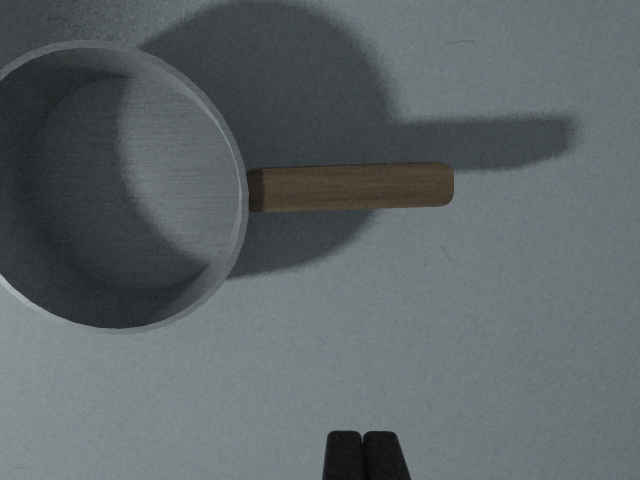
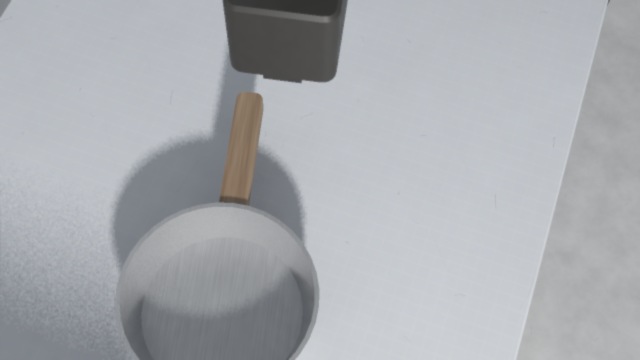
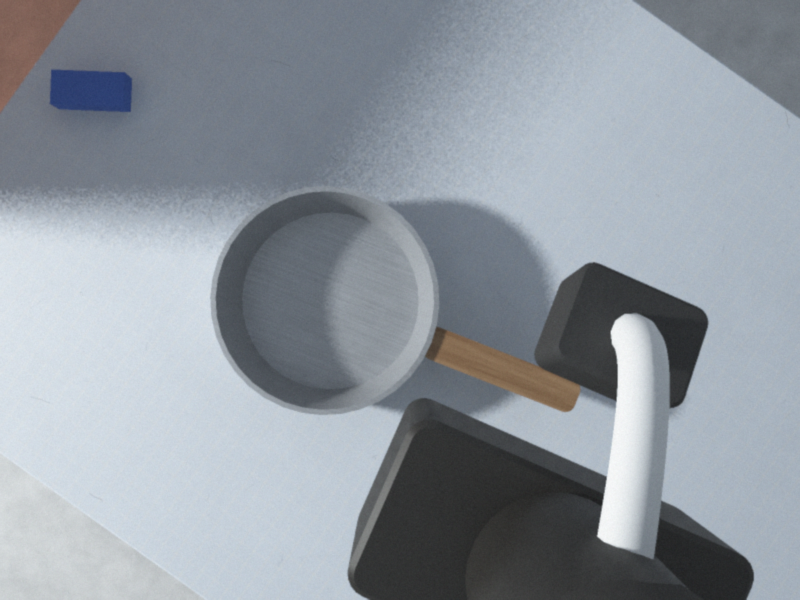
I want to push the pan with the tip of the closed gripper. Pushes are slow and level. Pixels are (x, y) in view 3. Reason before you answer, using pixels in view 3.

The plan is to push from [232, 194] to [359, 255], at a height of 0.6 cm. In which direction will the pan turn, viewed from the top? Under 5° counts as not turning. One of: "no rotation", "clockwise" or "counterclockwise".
Center of mass: [338, 304]
Looking along the push, its line passes 3.7 cm left of the center of mass.
Pushing on the left turns it clockwise.
Answer: clockwise
